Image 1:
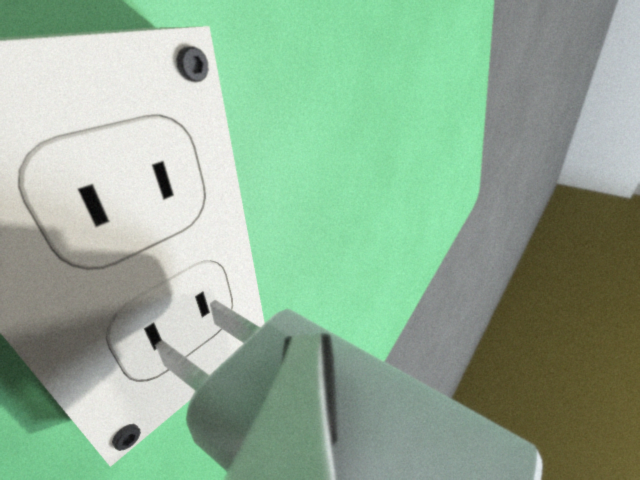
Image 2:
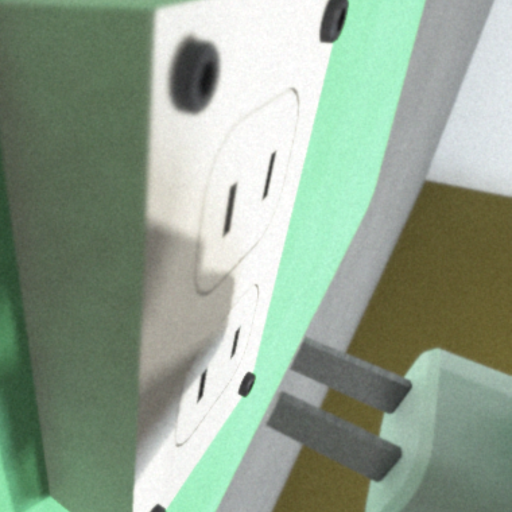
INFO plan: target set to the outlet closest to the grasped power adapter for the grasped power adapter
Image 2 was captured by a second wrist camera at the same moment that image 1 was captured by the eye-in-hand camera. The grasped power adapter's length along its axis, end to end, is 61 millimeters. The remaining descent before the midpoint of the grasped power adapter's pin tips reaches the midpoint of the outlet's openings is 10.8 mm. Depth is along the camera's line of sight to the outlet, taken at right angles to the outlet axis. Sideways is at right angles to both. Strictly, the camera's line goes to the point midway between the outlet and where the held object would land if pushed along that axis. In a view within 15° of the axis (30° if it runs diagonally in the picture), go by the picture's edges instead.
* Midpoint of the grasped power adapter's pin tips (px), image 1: (189,330)
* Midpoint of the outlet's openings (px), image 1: (179,319)
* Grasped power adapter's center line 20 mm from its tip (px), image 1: (265,383)
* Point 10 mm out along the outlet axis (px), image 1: (205,340)
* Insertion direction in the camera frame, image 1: [-0.77, -0.34, 0.54]
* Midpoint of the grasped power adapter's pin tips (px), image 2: (283,377)
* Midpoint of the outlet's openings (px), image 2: (219,363)
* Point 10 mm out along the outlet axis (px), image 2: (277,391)
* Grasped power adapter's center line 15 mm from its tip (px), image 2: (395,429)
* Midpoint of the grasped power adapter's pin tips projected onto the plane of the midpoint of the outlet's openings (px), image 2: (216,347)
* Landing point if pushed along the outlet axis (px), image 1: (161,307)

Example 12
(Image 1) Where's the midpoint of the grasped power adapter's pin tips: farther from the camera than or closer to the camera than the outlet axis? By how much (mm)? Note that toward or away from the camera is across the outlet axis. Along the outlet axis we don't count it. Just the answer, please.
6.5 mm closer

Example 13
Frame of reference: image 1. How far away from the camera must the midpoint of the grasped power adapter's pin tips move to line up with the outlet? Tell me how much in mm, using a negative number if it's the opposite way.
6.5

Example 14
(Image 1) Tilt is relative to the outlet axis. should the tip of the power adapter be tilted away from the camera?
yes

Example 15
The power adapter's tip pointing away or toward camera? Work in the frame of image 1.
toward

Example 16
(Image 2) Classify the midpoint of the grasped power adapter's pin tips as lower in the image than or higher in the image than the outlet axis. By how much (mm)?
2.3 mm higher

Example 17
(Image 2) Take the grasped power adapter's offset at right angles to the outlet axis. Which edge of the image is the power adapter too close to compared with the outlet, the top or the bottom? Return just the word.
top
